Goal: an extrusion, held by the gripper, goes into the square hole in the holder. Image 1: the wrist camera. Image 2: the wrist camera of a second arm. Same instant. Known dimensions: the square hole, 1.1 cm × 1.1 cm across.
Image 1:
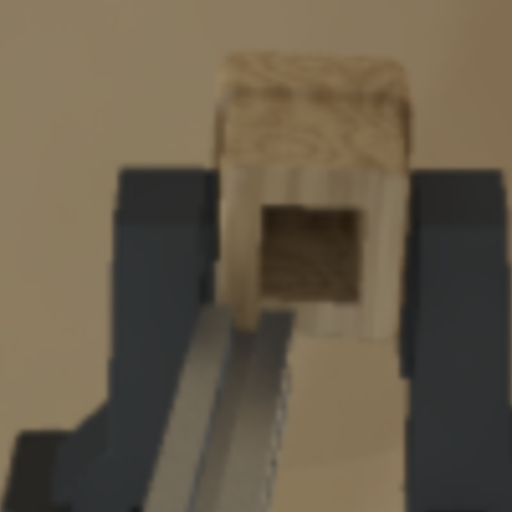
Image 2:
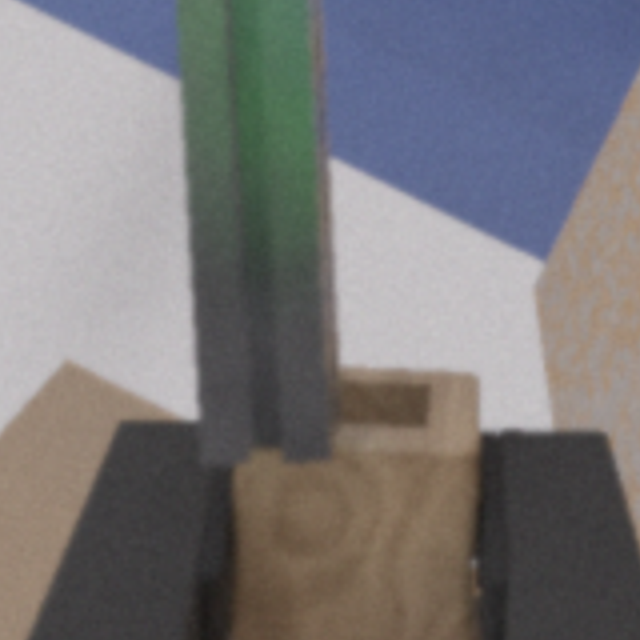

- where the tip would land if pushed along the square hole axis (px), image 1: (247, 347)
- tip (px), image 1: (247, 349)
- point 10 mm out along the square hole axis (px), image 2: (368, 285)
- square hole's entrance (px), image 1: (311, 254)
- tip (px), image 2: (274, 440)
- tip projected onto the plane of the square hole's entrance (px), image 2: (273, 447)
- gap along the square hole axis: 0.6 mm
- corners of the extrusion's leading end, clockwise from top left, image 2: (220, 419), (343, 415), (331, 462), (200, 465)
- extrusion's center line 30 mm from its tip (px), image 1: (216, 486)

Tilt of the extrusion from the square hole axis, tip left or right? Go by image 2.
right

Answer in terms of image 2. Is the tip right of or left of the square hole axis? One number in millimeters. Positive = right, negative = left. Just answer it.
-7.3

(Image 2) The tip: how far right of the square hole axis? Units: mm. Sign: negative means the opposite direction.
-7.3
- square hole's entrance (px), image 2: (364, 402)

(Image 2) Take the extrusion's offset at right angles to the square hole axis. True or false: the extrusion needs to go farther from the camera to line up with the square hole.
True
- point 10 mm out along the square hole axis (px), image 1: (312, 293)
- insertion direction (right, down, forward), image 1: [0.06, -0.36, 0.93]
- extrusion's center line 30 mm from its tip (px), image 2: (254, 59)
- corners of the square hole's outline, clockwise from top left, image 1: (261, 204), (366, 208), (360, 304), (257, 299)
